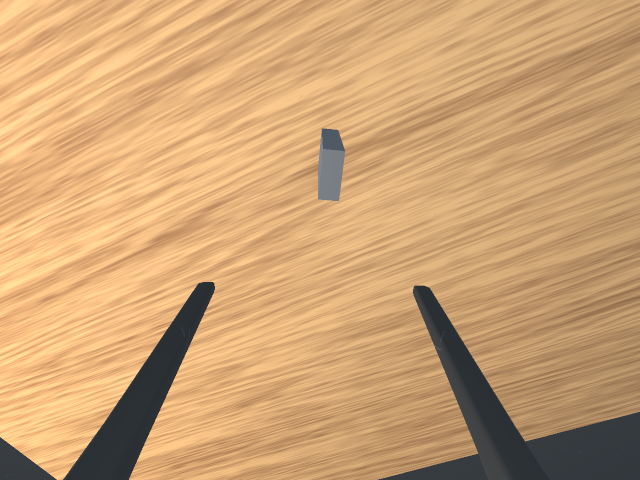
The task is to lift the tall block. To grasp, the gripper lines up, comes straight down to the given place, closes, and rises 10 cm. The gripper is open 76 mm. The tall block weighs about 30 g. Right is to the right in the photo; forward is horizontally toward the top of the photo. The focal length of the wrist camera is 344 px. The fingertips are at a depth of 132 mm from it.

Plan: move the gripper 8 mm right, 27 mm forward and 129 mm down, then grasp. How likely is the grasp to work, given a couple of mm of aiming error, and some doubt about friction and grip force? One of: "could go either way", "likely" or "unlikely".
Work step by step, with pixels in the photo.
Open fingertips: (272, 147) and (383, 149)
Their height above the table: 46 mm
Way in: clear.
The fingers overlap it by 35 mm from their tips.
Width at the pads: 13 mm
Once gripped, the pads press on it head-on.
Weight: about 30 g
Center of mass: (329, 160), 9 mm horizontally from the middle of where it's gripped
The pads can hold that.
Answer: likely

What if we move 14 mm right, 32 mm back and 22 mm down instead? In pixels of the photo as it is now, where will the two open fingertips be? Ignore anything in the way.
(266, 316) and (423, 318)

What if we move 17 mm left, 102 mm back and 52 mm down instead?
(232, 373) and (349, 374)

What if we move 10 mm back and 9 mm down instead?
(223, 293) and (405, 296)

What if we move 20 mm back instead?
(221, 326) and (407, 329)

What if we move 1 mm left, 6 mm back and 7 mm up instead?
(208, 310) and (411, 313)

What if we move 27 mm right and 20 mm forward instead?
(282, 239) and (493, 243)

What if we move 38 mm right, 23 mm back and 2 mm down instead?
(315, 328) and (496, 331)

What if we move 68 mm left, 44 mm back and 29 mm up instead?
(20, 432) and (231, 434)
